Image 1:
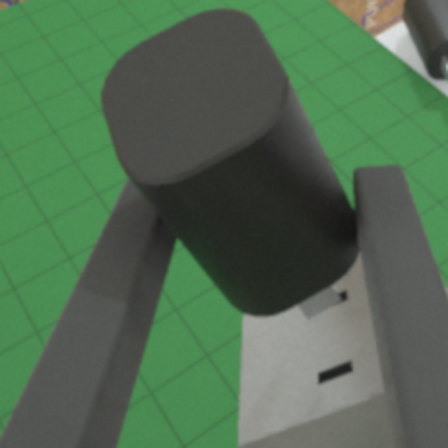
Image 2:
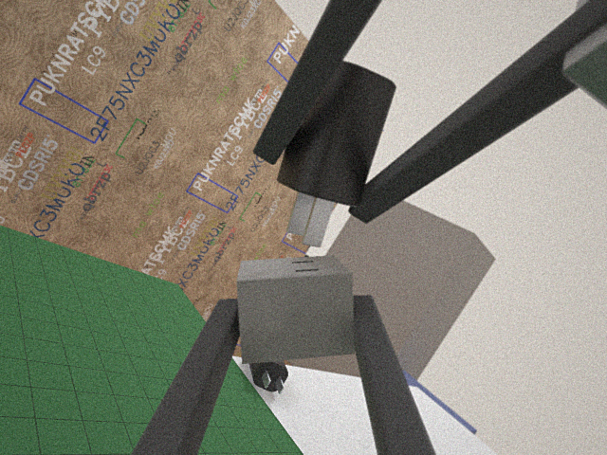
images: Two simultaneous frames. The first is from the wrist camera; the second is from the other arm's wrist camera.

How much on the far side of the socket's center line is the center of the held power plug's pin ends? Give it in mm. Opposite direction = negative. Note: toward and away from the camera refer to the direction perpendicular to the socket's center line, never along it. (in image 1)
5
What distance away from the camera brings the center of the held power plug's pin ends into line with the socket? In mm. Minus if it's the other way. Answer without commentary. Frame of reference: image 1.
-5
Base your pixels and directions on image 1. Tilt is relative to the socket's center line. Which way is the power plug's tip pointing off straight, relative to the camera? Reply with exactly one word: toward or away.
away
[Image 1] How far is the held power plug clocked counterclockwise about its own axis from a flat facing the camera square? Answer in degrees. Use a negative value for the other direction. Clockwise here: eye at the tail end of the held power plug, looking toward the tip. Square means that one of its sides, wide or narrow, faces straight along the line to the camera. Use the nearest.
-6
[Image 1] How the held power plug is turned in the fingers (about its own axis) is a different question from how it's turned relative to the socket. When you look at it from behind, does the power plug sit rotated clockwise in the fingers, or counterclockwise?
counterclockwise
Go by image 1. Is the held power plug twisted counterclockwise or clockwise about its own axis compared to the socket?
Counterclockwise
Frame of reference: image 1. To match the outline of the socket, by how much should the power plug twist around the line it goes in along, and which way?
Clockwise, 19°.
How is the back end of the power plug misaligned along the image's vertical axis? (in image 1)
Tilted up
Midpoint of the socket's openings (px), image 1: (333, 335)
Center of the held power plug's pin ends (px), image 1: (308, 276)
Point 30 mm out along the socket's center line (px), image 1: (218, 251)
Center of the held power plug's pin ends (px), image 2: (302, 239)
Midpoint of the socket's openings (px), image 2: (304, 265)
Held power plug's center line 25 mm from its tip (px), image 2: (325, 163)
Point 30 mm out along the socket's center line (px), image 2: (300, 166)
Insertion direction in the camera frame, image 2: [0.04, 0.99, 0.13]
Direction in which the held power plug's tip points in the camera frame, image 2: [-0.29, 0.94, 0.17]
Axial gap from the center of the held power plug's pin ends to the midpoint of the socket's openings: 7 mm
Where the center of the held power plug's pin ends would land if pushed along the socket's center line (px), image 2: (303, 261)
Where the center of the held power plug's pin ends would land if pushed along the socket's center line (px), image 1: (332, 295)
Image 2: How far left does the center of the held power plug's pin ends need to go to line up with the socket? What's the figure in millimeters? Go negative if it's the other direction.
0
